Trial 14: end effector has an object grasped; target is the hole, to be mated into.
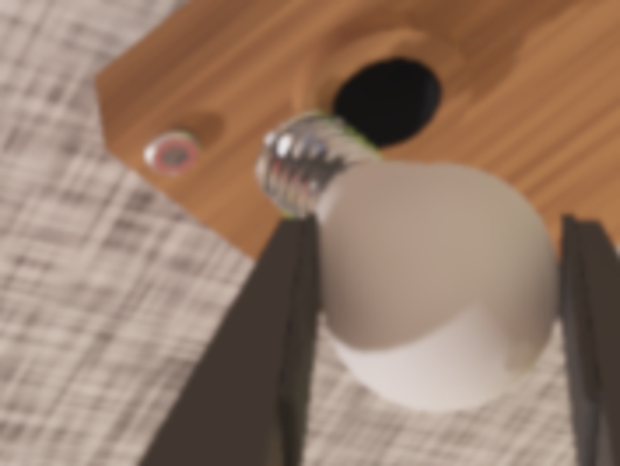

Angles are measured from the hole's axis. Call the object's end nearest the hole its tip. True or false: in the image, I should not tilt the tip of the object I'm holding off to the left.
True

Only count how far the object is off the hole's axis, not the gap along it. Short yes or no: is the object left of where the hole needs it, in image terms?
Yes

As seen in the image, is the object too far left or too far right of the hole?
Too far left

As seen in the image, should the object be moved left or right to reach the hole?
Right
